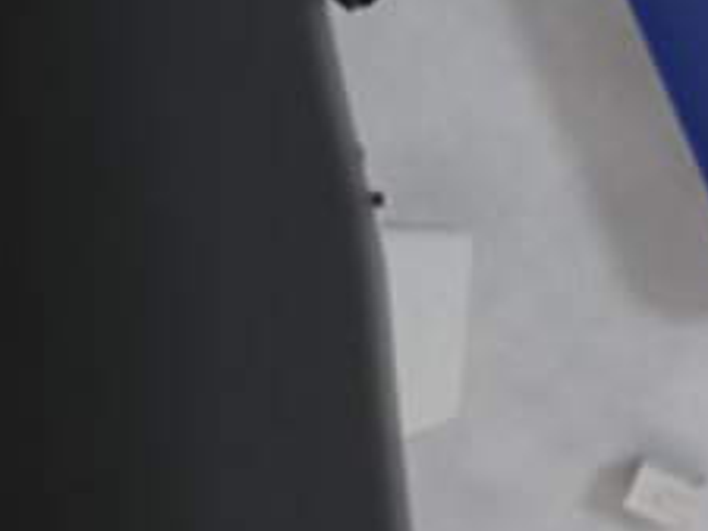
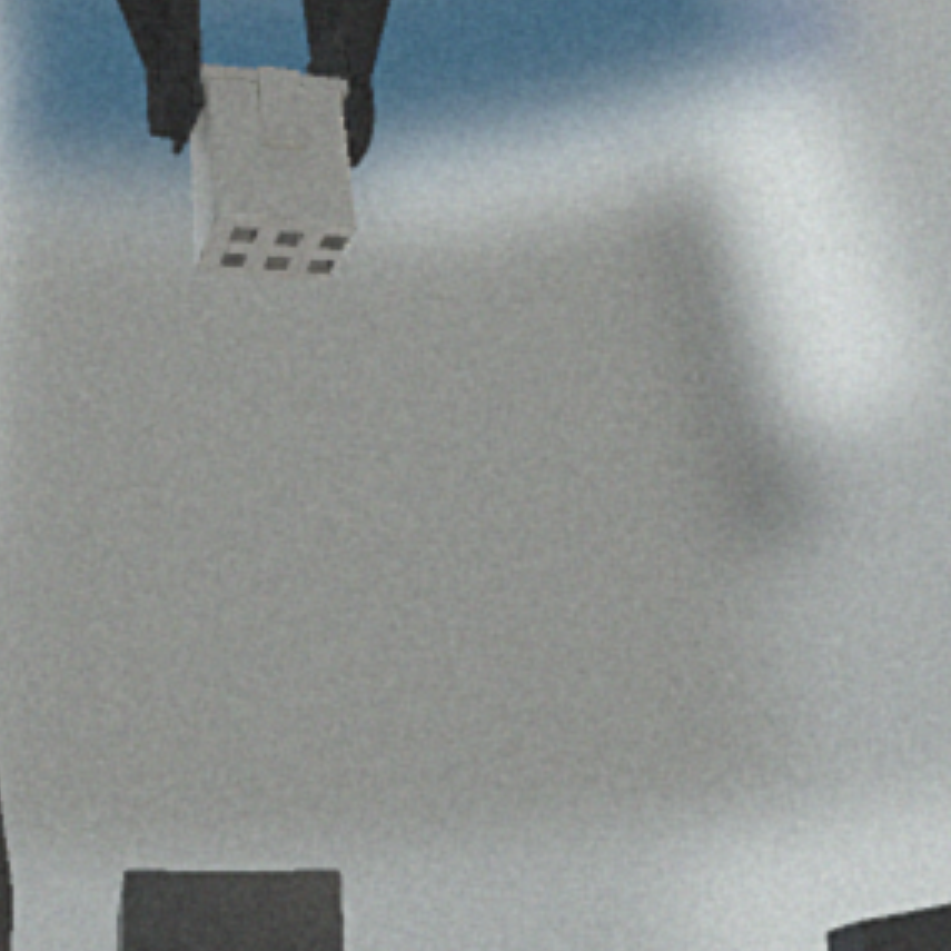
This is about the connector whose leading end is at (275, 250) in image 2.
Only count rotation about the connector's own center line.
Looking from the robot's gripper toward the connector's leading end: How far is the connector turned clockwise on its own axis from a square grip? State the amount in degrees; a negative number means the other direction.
+5
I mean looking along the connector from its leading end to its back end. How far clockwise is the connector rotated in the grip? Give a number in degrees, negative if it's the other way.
-5
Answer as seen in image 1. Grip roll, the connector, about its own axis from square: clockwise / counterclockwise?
Clockwise
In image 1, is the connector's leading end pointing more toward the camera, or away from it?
Away
